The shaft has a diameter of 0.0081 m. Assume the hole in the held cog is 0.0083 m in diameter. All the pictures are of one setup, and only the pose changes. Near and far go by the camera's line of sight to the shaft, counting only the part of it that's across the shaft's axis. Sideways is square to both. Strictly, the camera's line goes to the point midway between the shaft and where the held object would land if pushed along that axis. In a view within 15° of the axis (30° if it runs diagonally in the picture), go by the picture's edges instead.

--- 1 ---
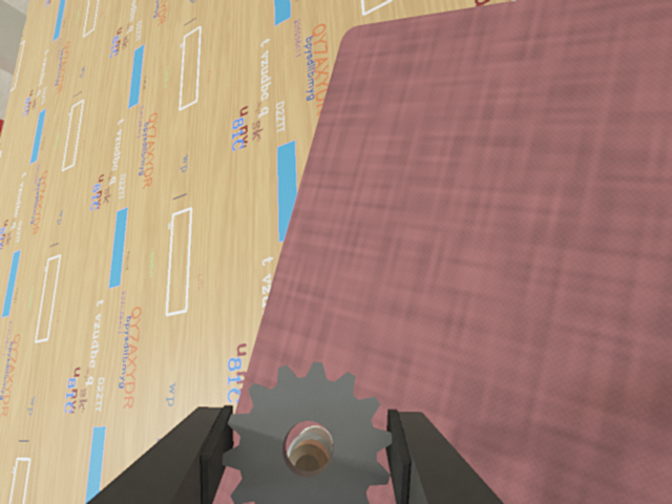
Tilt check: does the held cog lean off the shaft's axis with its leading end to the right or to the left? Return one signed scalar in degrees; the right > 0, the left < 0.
0
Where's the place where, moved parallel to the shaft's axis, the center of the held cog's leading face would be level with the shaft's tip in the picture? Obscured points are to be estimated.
(310, 443)

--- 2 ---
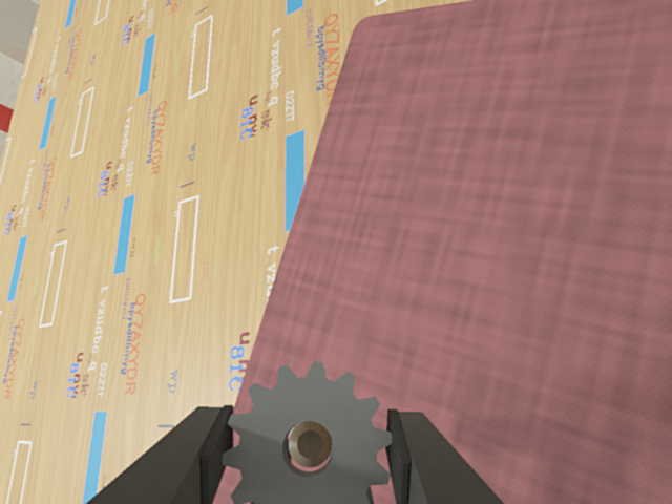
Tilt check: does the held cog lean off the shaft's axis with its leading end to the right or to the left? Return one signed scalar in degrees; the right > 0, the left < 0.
0
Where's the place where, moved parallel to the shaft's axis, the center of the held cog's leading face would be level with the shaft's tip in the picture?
(310, 444)

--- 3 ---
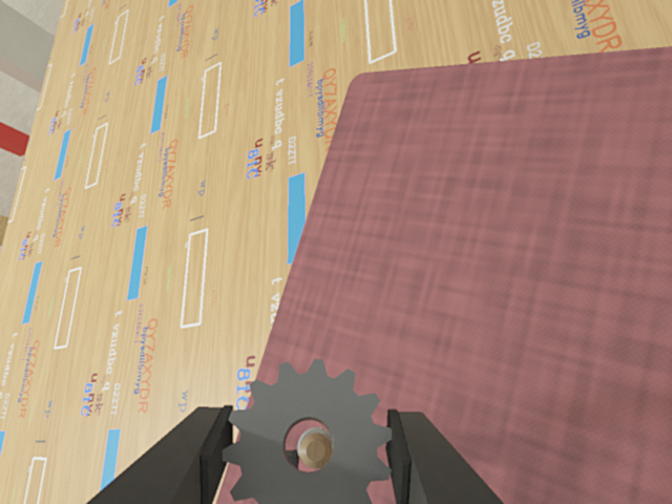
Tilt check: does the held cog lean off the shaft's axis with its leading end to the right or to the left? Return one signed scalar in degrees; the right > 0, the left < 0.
-1
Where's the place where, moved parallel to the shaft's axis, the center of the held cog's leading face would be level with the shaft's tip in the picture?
(312, 441)

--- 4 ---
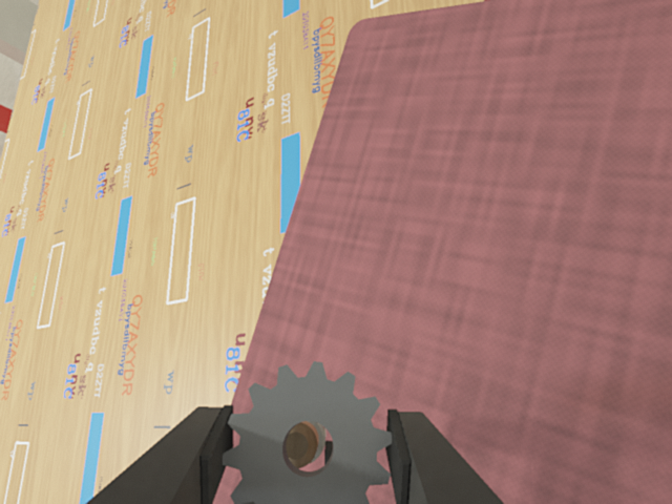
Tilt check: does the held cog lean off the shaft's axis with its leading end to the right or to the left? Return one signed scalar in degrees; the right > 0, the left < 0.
0
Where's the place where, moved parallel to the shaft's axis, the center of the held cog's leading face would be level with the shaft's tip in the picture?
(310, 443)

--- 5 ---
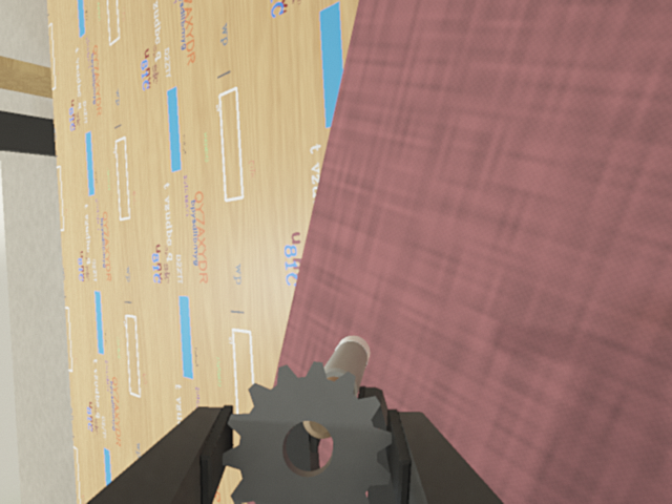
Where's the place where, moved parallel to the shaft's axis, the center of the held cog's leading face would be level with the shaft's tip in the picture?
(320, 422)

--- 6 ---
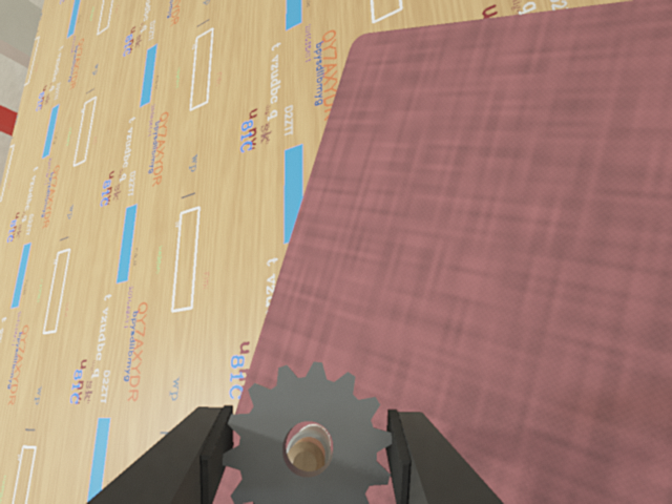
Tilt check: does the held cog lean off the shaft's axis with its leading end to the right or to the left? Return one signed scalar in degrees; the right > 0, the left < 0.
0
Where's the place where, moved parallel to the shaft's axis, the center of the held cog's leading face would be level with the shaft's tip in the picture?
(311, 441)

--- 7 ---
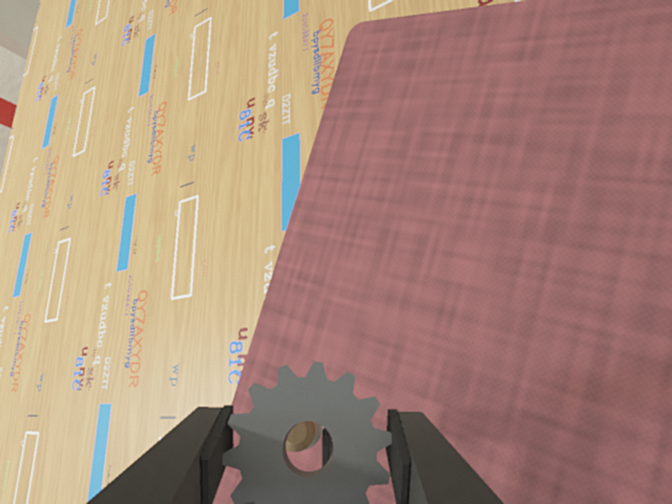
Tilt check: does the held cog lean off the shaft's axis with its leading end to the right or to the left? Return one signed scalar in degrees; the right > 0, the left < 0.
0
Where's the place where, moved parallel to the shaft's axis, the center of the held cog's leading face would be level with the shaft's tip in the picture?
(311, 439)

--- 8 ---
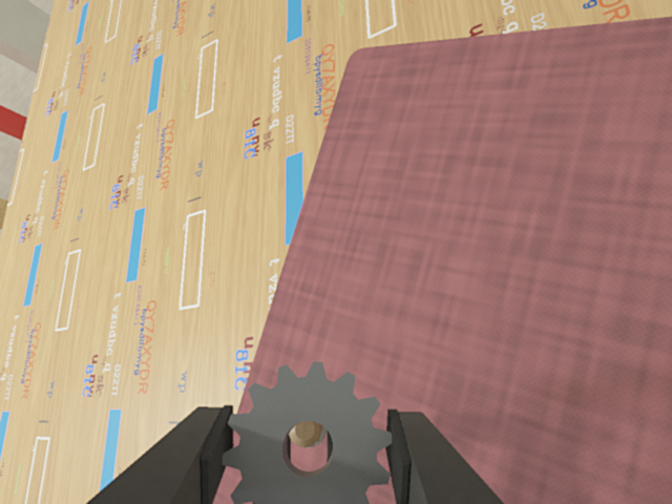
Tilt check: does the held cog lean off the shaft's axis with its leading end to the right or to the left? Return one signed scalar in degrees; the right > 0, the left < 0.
0
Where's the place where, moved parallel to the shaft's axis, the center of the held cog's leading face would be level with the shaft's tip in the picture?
(313, 436)
